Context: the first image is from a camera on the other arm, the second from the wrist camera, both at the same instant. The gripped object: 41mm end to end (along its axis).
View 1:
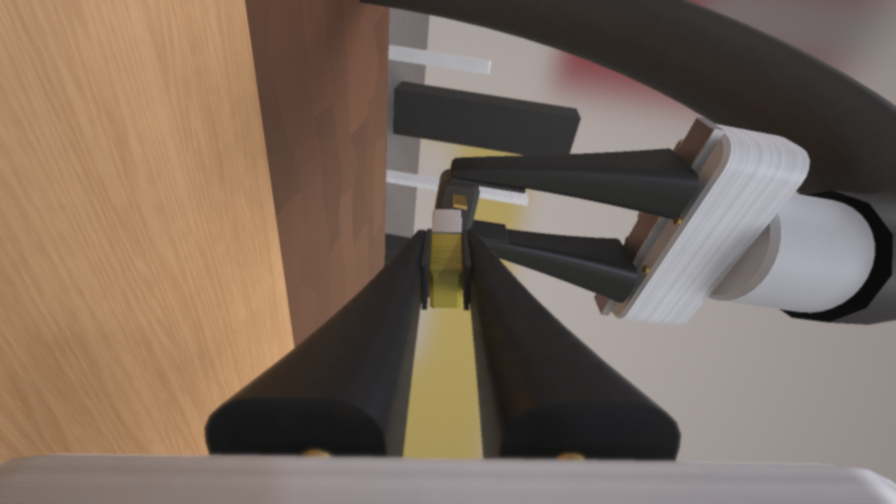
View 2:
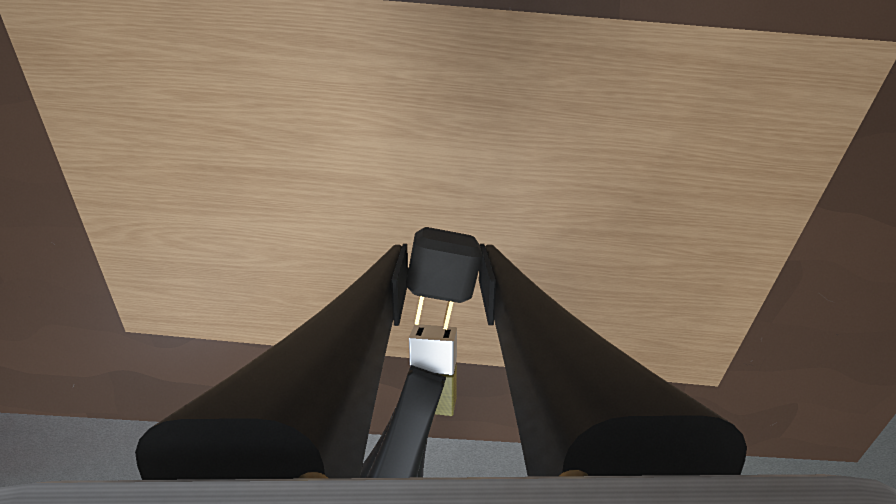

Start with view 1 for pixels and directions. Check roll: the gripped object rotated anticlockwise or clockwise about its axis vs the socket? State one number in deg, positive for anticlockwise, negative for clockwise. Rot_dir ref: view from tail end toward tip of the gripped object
10
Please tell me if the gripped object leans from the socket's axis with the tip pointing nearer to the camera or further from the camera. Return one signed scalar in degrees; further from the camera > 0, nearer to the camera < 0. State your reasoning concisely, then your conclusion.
Tip at (457,219)
30 mm back along its center line: (456,199)
If it were straight, that would be at (456,189)
The difference has a component of 9.6 px further from the camera
At about 1.61 px/mm, that's 9.6 / 1.61 = 6.0 mm
Its tail end leans asin(6.0 / 30) = 12° that way, so its tip points nearer to the camera
=> -12
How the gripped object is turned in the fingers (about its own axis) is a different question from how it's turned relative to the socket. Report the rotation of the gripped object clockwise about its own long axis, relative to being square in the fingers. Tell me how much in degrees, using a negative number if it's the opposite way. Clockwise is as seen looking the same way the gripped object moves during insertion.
-1
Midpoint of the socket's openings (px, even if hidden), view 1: (446,228)
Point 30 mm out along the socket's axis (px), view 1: (447,196)
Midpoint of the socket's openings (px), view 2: (433,332)
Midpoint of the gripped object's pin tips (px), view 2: (430,323)
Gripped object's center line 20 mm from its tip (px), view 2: (439,283)
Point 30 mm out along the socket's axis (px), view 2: (432,272)
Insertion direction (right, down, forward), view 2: [0.00, 0.94, 0.34]
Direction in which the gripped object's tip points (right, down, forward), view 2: [-0.20, 0.92, 0.35]
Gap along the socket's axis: 7.6 mm
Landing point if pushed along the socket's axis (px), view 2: (431,338)
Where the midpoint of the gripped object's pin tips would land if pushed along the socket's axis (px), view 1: (457,228)
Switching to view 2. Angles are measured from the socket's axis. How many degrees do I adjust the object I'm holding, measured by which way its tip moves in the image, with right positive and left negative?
11°
